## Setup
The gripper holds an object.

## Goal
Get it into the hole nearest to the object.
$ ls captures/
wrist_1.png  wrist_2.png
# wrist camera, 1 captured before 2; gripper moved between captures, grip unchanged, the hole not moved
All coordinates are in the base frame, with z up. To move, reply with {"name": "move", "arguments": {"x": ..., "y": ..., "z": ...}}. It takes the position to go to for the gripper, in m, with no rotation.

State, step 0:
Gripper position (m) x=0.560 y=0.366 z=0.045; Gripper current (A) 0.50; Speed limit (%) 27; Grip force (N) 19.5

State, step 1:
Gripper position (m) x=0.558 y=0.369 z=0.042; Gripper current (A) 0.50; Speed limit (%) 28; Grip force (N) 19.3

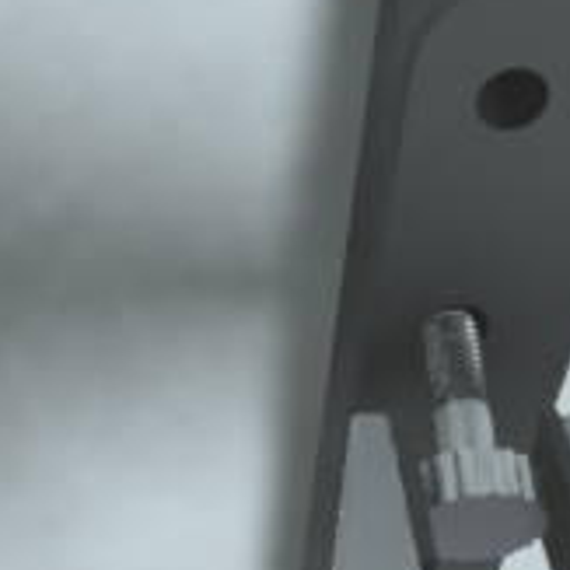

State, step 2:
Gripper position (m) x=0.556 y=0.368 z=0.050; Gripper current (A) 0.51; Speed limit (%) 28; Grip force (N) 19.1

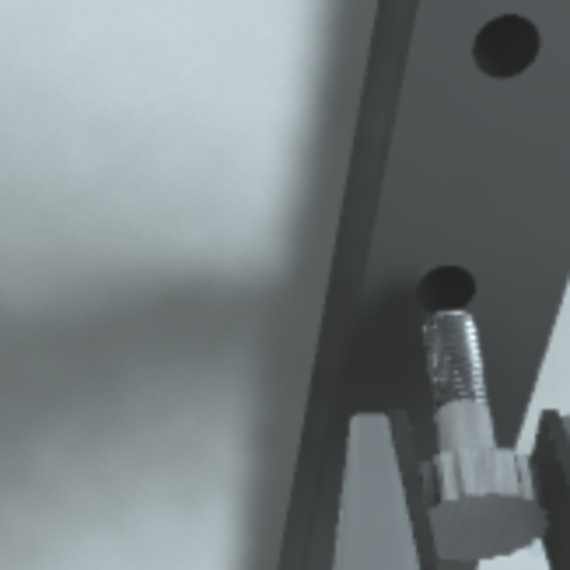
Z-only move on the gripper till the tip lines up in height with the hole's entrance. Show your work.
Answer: Now at x=0.556 y=0.368 z=0.050
Move by x=0.000 y=0.000 z=-0.009
x: 0.556 + 0.000 = 0.556
y: 0.368 + 0.000 = 0.368
z: 0.050 - 0.009 = 0.041
Answer: {"name": "move", "arguments": {"x": 0.556, "y": 0.368, "z": 0.041}}
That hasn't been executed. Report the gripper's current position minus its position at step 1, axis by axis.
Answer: x=-0.002 y=-0.001 z=0.008
